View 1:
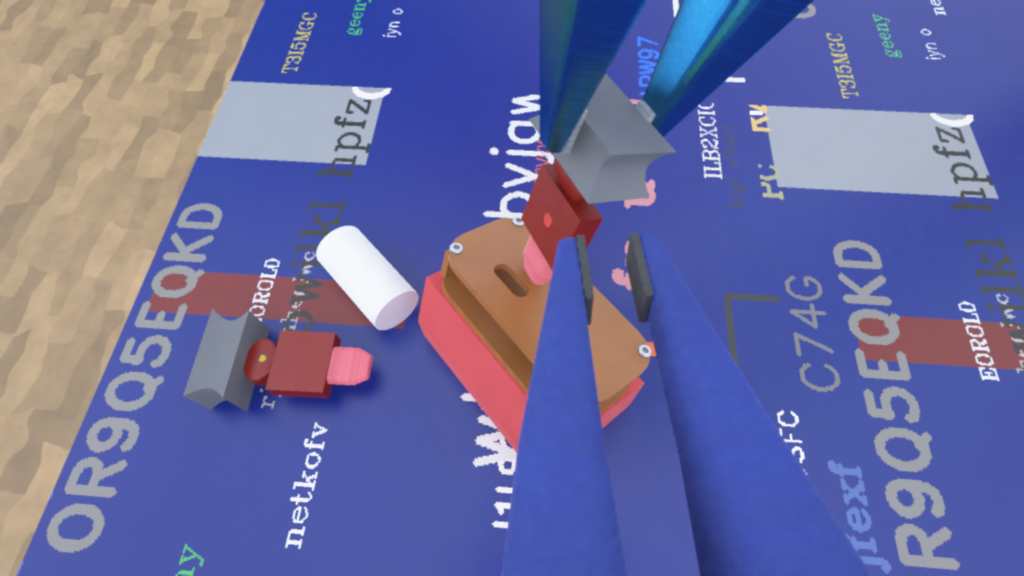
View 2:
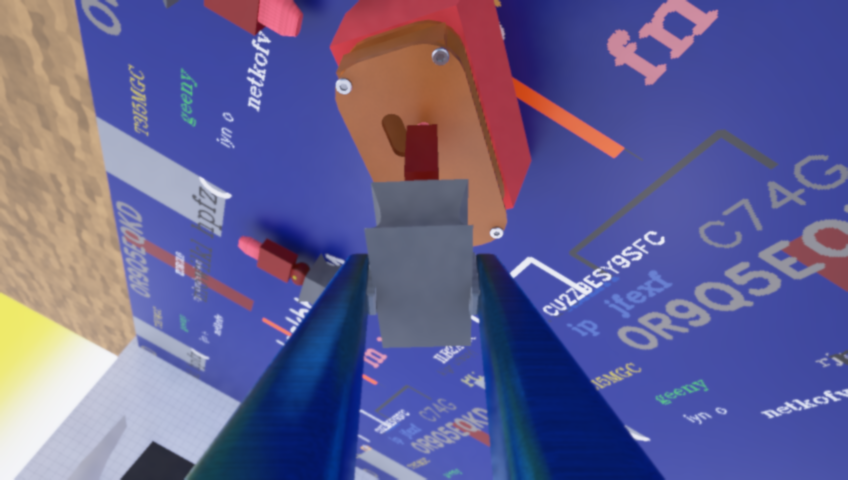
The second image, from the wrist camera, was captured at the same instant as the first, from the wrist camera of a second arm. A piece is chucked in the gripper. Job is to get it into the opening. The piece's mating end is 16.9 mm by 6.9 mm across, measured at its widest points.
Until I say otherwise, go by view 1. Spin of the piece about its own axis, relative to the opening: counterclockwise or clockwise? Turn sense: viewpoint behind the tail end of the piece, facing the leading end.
clockwise

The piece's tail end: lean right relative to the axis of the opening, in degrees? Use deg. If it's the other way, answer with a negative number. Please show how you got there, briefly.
Leading end at (533, 274)
50 mm back along its center line: (580, 171)
If it were straight, that would be at (575, 174)
The difference has a component of 3.8 px right
At about 3.16 px/mm, that's 3.8 / 3.16 = 1.2 mm
Its tail end leans asin(1.2 / 50) = 1° that way, so its leading end points left
So: +1

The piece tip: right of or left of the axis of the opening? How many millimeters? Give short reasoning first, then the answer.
Leading end at (533, 274), opening at (511, 280)
Gap along the axis ≈ 1.0 mm
Pushed straight in, it lands at (532, 275)
Its miss has a component of 18.1 px right
Scale that way ≈ 2.62 px/mm
Offset = 18.1 / 2.62 = 6.9 mm
So: right, 6.9 mm

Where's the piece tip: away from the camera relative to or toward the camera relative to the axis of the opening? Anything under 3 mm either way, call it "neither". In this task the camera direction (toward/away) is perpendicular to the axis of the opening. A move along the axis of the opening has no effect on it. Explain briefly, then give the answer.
View 1: leading end at (533, 274), opening at (511, 280)
View 2: leading end at (424, 137), opening at (397, 136)
Let g be the gap along the axis, d the offset away from view 1's camera, and s the offset to the right in view 1
s ≈ 6.9 mm
In view 1 it looks 5.1 mm out along the axis: 0.66 g + 0.75 d - 0.02 s = 5.1
In view 2 it looks -1.4 mm out along the axis: 0.53 g - 0.75 d + 0.4 s = -1.4
Solving: g = 0.9 mm, d = 6.2 mm
So: away

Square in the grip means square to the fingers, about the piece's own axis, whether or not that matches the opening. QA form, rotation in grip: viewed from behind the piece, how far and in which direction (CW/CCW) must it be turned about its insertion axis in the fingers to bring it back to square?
3° CW

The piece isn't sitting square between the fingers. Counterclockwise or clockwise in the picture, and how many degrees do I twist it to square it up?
Clockwise, 3°

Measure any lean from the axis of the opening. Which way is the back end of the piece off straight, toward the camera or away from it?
Away from the camera, by 3°.
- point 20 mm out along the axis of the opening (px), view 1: (524, 244)
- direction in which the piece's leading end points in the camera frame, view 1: [-0.27, 0.64, 0.72]
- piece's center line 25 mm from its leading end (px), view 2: (424, 178)
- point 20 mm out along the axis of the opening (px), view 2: (391, 169)
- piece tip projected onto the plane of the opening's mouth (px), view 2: (424, 135)
